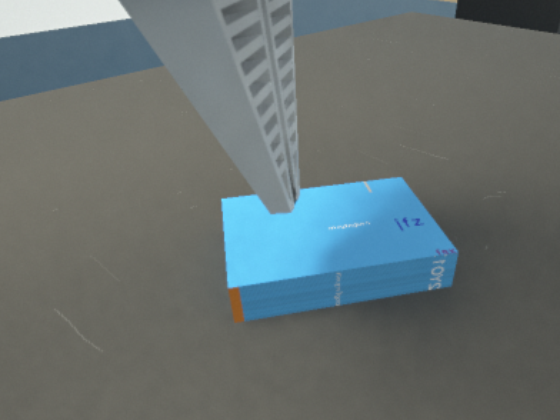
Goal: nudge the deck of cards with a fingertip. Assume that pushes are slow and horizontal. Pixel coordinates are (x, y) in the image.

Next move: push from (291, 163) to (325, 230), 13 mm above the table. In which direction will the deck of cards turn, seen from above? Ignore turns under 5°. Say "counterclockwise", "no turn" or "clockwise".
no turn
